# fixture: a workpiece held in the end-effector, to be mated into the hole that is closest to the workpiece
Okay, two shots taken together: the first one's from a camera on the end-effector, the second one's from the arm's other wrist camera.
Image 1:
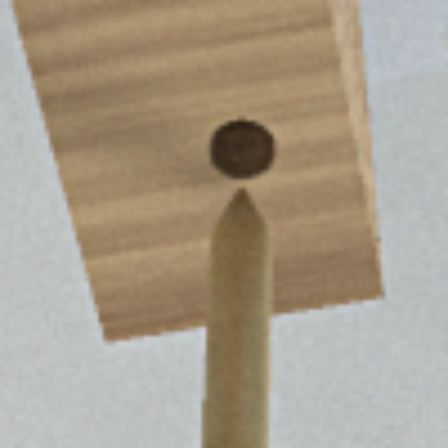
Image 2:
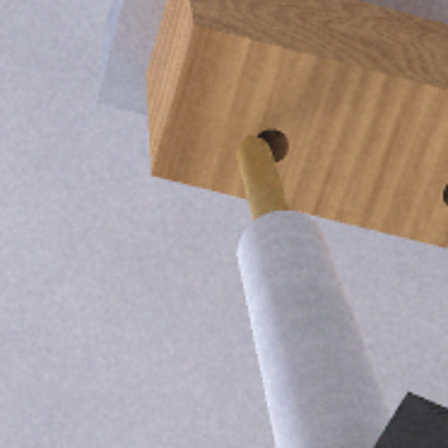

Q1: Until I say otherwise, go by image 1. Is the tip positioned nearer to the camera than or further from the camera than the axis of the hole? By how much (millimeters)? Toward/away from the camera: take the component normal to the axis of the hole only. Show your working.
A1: Image 1: tip at (242,191), hole at (242,149)
Image 2: tip at (249,136), hole at (270,146)
Let g be the gap along the axis, d the offset away from image 1's camera, and s the offset to the right in image 1
s ≈ 0.0 mm
In image 1 it looks 3.1 mm out along the axis: 0.5 g + 0.87 d = 3.1
In image 2 it looks -2.2 mm out along the axis: 0.37 g - 0.65 d + 0.66 s = -2.2
Solving: g = 0.2 mm, d = 3.5 mm
Answer: further, 3.5 mm
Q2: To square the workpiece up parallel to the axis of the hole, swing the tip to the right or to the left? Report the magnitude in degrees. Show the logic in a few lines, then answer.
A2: Tip at (242,191)
20 mm back along its center line: (238,340)
If it were straight, that would be at (243,338)
The difference has a component of 5.2 px to the left
At about 14.15 px/mm, that's 5.2 / 14.15 = 0.4 mm
Its rear end leans asin(0.4 / 20) = 1° that way, so its tip points to the right
Answer: left, 1°
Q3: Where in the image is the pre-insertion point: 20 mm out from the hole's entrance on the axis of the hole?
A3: (243,295)
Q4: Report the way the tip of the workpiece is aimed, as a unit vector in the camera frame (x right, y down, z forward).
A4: [0.01, -0.66, 0.75]
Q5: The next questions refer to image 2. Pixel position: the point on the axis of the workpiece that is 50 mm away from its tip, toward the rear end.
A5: (295,296)
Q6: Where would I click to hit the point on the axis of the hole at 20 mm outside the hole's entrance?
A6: (288,202)
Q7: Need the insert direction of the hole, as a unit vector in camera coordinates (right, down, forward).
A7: [0.00, -0.35, 0.94]
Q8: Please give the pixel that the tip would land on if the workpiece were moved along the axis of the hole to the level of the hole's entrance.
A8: (248,136)
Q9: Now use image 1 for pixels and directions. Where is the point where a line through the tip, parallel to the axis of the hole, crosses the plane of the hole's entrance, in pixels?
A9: (242,189)
